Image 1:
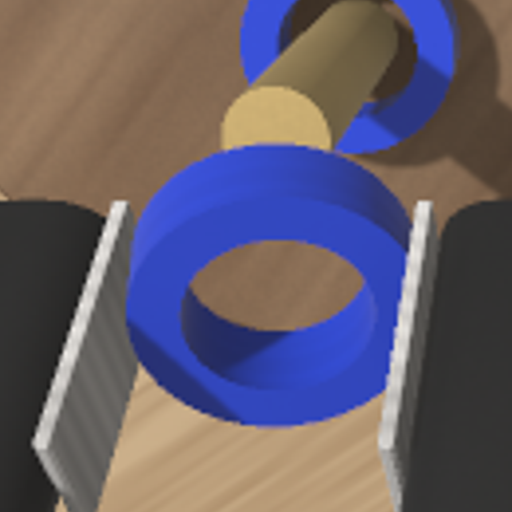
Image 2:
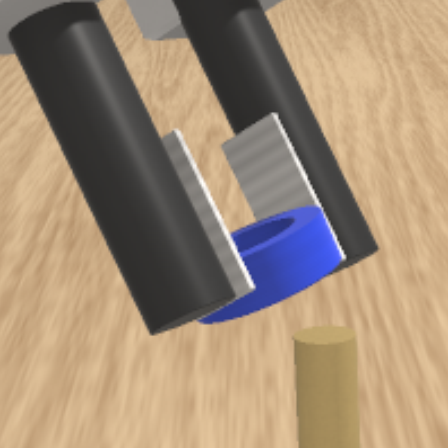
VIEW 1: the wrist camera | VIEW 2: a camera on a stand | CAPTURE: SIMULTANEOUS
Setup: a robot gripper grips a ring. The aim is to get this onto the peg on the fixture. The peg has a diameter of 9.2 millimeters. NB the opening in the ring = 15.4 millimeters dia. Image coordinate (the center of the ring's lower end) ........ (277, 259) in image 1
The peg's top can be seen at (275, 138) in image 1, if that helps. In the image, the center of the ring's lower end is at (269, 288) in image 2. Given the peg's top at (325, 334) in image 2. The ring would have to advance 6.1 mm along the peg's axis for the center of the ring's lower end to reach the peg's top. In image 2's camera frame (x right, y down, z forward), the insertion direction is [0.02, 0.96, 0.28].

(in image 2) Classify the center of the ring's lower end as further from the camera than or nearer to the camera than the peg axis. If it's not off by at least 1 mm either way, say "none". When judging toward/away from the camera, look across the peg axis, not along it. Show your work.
Image 2: leading end at (269, 288), peg at (325, 334)
Image 1: leading end at (277, 259), peg at (275, 138)
Let g be the gap along the axis, d the offset away from image 2's camera, and s the offset to the right in image 2
s ≈ -7.9 mm
In image 2 it looks 7.1 mm out along the axis: 0.96 g + 0.29 d = 7.1
In image 1 it looks 8.0 mm out along the axis: 0.29 g + 0.92 d - 0.27 s = 8.0
Solving: g = 6.0 mm, d = 4.5 mm
=> Further

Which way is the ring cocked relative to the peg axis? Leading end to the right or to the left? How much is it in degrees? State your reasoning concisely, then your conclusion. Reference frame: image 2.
Leading end at (269, 288)
10 mm back along its center line: (241, 227)
If it were straight, that would be at (265, 223)
The difference has a component of 24.5 px to the left
At about 6.88 px/mm, that's 24.5 / 6.88 = 3.6 mm
Its rear end leans asin(3.6 / 10) = 21° that way, so its leading end points to the right
=> 21 degrees right

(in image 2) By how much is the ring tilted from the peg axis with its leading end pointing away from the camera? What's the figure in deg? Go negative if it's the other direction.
-2

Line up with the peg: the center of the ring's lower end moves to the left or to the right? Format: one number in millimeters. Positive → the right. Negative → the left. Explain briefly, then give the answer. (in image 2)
Leading end at (269, 288), peg at (325, 334)
Gap along the axis ≈ 6.1 mm
Pushed straight on, it lands at (270, 328)
Its miss has a component of 53.8 px to the left
Scale that way ≈ 6.8 px/mm
Offset = 53.8 / 6.8 = 7.9 mm
=> 7.9
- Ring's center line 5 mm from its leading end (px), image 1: (278, 295)
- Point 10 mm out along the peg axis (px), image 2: (322, 268)
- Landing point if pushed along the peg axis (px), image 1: (290, 239)
